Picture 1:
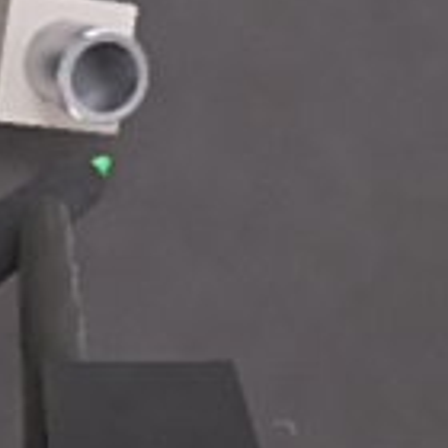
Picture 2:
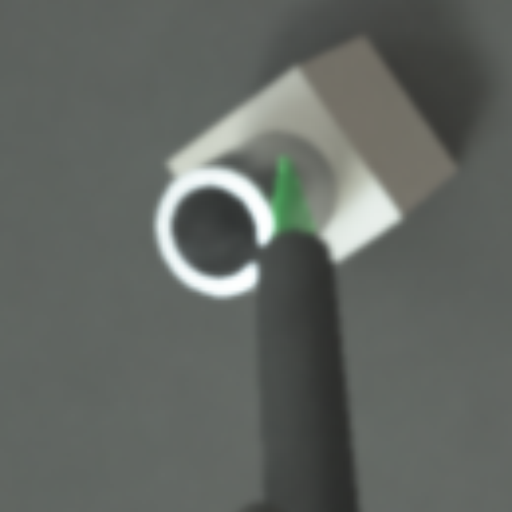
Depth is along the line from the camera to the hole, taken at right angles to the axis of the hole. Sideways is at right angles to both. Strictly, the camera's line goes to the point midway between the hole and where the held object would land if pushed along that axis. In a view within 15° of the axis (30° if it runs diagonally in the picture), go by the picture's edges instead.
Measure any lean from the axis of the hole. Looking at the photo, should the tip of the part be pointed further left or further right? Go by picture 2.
It should be pointed further right.
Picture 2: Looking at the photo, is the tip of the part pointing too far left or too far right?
It's pointing too far left.
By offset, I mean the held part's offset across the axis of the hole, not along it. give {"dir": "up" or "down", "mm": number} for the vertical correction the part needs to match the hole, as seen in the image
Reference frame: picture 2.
{"dir": "down", "mm": 9}
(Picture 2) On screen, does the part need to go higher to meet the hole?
No
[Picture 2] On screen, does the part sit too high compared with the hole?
Yes
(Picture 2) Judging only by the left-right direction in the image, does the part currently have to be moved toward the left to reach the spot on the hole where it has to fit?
Yes
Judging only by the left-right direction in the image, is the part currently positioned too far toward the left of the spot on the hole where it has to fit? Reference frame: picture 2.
No
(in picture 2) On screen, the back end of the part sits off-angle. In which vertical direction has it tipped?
Down
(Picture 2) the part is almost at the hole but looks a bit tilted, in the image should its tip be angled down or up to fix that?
its tip should be angled down.
